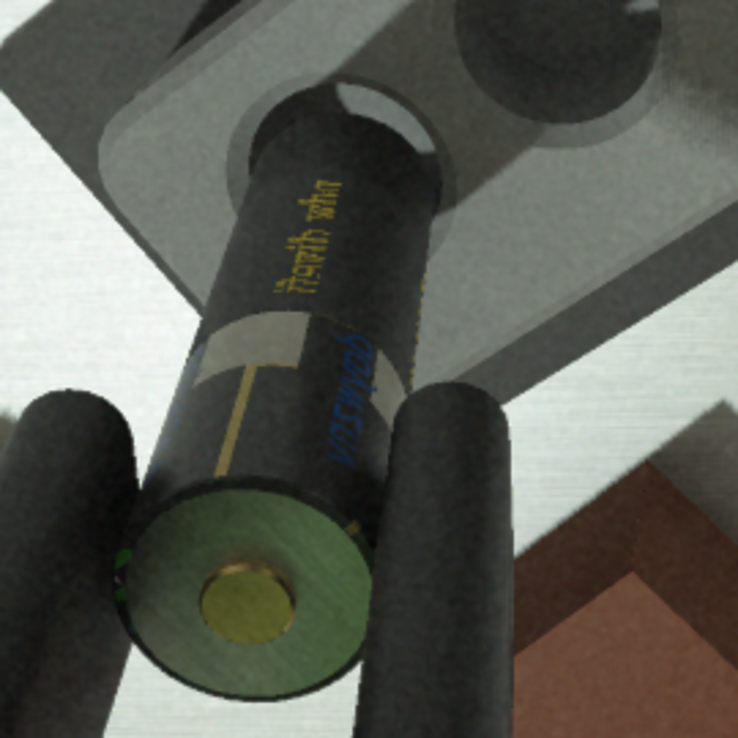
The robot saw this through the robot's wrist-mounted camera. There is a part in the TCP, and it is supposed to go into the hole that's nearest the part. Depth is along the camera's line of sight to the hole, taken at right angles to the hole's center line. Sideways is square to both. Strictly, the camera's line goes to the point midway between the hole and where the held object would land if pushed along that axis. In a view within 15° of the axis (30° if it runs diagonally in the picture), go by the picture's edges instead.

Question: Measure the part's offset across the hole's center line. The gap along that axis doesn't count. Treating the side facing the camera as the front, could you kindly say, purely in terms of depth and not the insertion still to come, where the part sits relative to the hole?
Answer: In front of it
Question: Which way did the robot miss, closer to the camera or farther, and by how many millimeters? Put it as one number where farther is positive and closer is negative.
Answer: -1 mm
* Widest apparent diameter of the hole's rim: 200 px
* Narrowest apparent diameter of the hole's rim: 176 px
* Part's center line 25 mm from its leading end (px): (315, 313)
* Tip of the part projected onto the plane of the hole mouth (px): (350, 183)
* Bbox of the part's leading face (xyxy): [251, 111, 433, 277]
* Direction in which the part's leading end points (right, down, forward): [0.01, -0.38, 0.92]
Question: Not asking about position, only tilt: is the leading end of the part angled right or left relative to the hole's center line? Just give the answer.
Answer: Left
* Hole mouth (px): (340, 183)
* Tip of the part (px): (342, 196)
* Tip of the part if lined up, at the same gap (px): (332, 196)
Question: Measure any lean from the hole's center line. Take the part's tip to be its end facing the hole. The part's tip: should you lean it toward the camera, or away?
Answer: toward
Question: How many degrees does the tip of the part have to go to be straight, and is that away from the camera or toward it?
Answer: 4°, toward the camera
